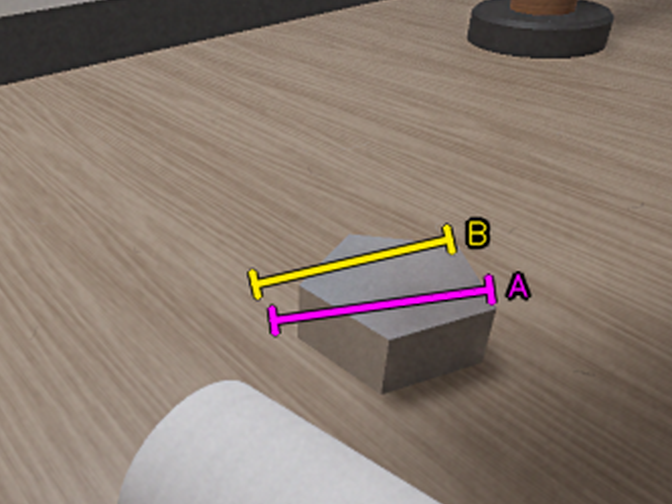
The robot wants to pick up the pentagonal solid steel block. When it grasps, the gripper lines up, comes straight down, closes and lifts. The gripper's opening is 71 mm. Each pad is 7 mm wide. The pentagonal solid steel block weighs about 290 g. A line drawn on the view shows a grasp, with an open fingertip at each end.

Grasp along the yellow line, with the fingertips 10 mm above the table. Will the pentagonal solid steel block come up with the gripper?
No.
